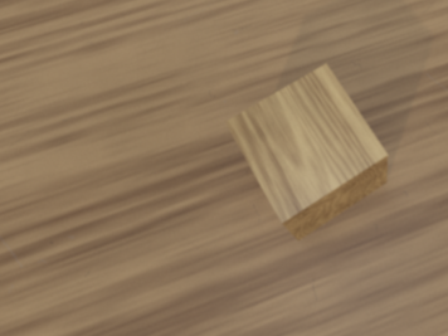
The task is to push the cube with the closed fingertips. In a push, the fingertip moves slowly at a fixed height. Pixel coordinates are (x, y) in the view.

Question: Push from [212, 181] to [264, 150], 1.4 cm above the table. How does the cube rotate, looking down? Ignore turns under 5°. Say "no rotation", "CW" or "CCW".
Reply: CW
